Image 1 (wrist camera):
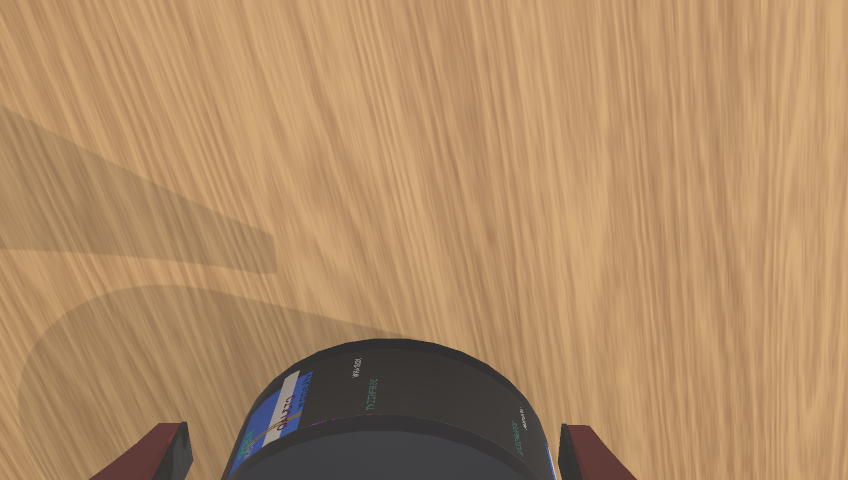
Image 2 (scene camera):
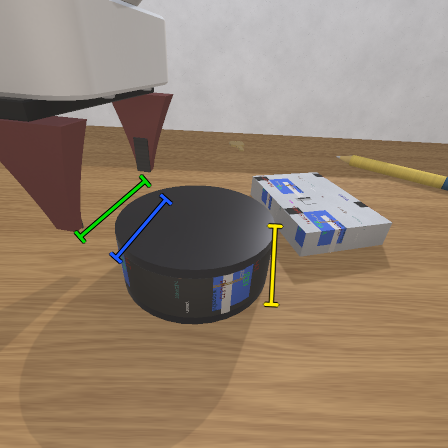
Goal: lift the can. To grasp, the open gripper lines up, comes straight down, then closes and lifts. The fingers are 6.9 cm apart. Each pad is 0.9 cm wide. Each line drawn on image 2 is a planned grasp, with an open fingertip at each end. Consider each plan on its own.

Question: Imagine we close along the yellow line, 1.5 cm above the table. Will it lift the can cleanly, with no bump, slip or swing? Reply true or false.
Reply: false

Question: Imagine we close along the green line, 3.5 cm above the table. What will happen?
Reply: The fingers miss it, and close on air.
